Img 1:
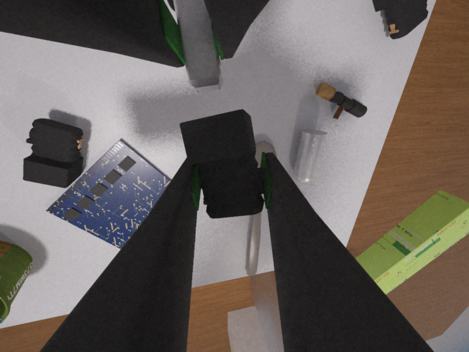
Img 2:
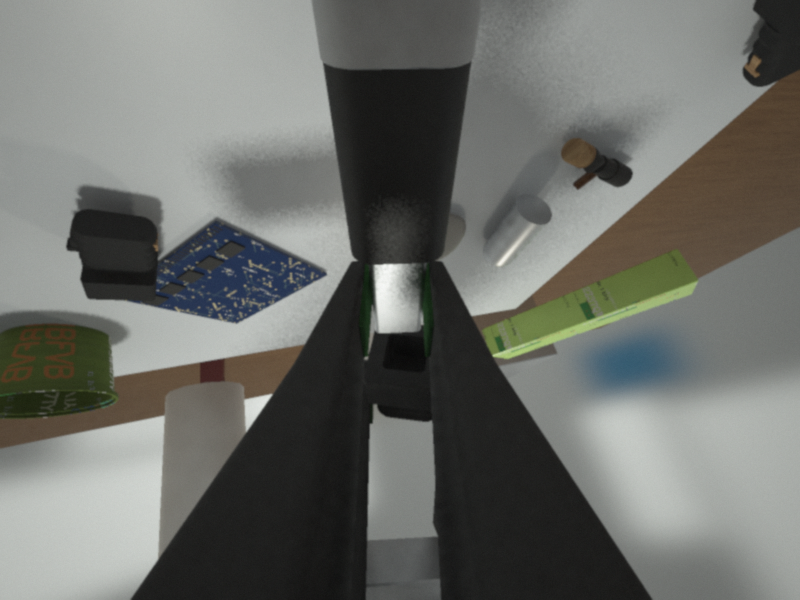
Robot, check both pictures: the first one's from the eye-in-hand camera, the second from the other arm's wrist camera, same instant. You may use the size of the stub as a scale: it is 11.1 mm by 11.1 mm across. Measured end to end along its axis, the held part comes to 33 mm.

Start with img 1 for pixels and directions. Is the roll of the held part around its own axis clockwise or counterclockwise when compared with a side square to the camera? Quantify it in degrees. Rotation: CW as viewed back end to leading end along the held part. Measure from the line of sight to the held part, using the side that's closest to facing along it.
Counterclockwise, 14°
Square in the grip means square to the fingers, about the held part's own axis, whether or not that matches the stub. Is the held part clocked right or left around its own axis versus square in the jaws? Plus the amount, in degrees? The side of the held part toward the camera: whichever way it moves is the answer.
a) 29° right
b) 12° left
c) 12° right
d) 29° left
b
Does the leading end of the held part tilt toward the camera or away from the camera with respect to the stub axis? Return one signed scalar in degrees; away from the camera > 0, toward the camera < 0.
3
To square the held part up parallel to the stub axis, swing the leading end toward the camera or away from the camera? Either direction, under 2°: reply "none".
Toward
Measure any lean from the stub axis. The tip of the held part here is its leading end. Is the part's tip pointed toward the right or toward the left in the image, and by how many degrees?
Toward the left, 2°
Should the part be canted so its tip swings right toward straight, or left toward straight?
Right
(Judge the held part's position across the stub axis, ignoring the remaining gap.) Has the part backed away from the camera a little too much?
No
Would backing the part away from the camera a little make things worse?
No
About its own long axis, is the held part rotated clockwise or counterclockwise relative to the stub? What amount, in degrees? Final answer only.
Counterclockwise, 11°
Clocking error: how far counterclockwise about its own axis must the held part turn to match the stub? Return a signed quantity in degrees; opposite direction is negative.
-11
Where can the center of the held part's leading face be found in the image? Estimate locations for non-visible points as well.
(218, 119)
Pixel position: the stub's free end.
(207, 88)
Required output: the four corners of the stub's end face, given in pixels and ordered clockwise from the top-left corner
(193, 87), (219, 83), (220, 89), (198, 92)
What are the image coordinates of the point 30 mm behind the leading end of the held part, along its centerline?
(234, 203)
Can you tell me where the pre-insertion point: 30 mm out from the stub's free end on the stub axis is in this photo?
(221, 172)
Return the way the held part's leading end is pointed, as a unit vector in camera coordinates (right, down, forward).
[-0.18, -0.97, -0.17]
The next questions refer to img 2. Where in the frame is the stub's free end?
(397, 318)
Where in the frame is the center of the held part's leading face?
(405, 352)
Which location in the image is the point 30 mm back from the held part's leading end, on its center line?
(408, 401)
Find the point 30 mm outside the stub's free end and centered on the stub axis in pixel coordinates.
(397, 372)
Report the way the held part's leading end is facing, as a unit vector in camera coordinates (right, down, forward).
[-0.04, -0.67, -0.74]
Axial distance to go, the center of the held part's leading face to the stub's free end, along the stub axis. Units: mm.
11 mm
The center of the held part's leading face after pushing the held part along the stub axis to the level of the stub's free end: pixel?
(406, 330)
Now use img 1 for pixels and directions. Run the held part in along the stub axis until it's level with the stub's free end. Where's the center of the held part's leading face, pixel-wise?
(213, 85)
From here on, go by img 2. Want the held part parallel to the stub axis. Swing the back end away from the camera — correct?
Yes
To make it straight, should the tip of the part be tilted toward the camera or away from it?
The tip should be tilted 3° toward the camera.
